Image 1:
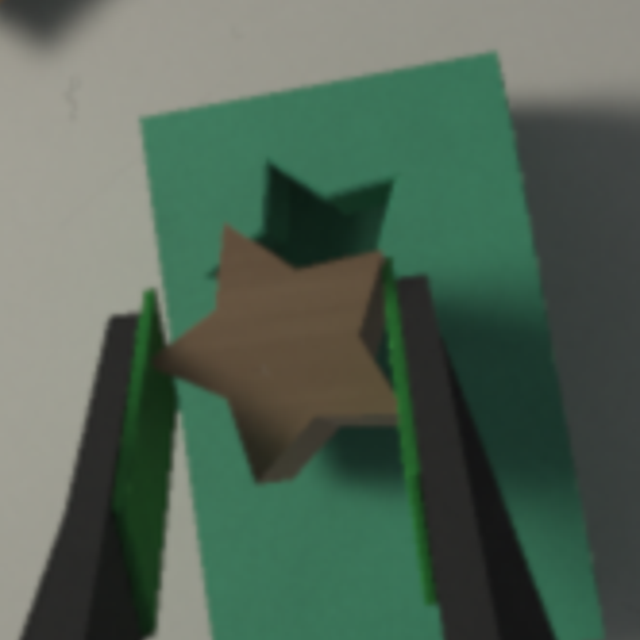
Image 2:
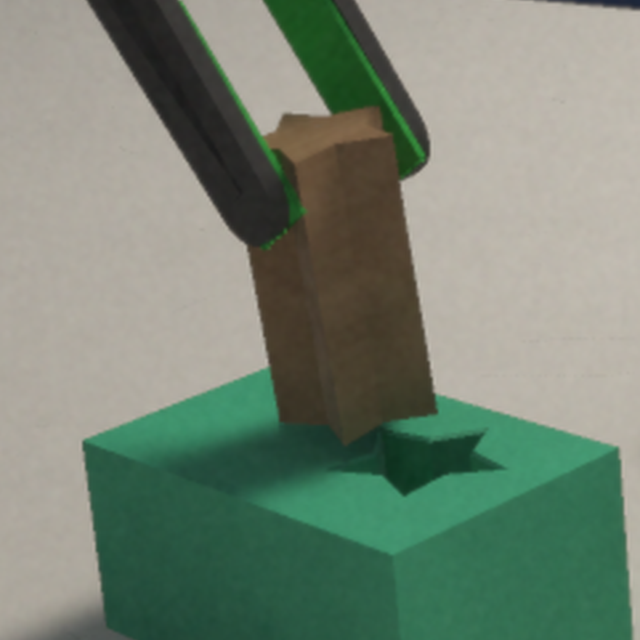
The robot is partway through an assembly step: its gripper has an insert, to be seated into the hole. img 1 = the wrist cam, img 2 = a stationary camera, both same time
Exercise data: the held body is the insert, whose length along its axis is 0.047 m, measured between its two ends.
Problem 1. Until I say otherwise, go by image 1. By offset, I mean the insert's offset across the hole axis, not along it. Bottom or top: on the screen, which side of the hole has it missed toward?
bottom
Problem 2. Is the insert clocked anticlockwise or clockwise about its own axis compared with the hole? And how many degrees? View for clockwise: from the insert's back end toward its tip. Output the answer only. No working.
1 deg clockwise
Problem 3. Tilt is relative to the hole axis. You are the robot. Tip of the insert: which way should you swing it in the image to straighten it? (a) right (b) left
a
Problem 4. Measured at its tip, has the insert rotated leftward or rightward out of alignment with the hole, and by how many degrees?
Leftward, 5°
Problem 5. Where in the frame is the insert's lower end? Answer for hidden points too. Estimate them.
(313,371)
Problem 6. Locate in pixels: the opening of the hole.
(317,256)
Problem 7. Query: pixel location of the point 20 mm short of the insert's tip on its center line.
(302,362)
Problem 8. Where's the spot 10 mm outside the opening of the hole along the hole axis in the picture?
(305,248)
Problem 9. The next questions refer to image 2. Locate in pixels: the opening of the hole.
(420,457)
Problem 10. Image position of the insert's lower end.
(363,406)
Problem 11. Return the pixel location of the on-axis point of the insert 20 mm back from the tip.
(344,293)
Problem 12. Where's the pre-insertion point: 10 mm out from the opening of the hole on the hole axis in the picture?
(414,398)
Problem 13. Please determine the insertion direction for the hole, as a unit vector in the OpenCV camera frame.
[0.10, 0.96, 0.26]
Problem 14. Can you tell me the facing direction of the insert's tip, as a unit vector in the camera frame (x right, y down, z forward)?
[0.17, 0.93, 0.32]
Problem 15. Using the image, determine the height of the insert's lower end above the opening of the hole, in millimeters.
4.6
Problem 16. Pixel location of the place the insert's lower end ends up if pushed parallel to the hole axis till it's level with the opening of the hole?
(366,433)
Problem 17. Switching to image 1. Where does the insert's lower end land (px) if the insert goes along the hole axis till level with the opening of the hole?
(319,372)
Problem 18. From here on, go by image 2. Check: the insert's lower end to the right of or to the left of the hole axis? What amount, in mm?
8.2 mm left
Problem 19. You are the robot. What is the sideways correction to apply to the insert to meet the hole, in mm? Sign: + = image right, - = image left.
+8.2 mm
